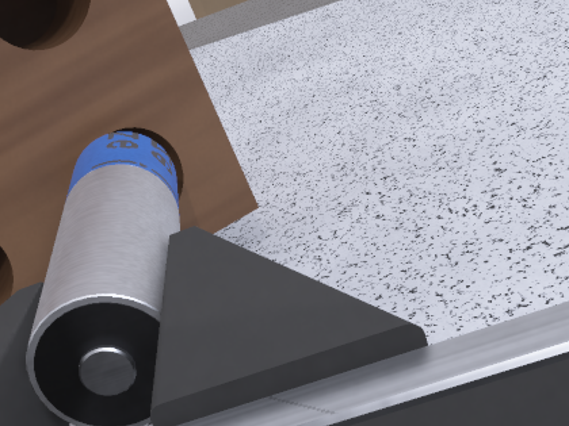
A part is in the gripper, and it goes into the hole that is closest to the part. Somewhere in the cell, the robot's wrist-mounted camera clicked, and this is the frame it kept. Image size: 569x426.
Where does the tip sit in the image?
(125, 182)
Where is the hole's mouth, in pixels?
(132, 181)
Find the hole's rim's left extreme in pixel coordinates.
(80, 183)
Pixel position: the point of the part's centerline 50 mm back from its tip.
(114, 296)
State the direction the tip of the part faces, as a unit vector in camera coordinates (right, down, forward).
[-0.01, -0.51, 0.86]
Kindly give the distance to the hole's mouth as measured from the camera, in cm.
17.6 cm
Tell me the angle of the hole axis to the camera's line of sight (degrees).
16°
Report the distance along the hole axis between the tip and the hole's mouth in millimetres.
8 mm
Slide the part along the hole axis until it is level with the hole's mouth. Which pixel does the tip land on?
(117, 176)
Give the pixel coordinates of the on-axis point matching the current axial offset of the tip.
(141, 187)
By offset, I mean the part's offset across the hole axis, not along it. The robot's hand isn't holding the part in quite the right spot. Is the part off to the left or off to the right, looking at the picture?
It's off to the left.
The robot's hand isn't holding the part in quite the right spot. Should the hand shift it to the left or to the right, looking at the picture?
It should shift it to the right.
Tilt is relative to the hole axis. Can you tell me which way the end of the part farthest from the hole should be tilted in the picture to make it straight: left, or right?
Right
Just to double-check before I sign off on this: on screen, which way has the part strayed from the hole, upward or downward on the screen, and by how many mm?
Upward, 1 mm
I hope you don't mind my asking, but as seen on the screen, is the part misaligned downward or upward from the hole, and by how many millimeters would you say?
Upward, 1 mm
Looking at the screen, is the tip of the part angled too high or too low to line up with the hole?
Too high
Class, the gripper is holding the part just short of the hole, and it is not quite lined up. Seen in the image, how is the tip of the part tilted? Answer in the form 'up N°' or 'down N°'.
up 10°
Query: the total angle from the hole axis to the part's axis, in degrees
17°
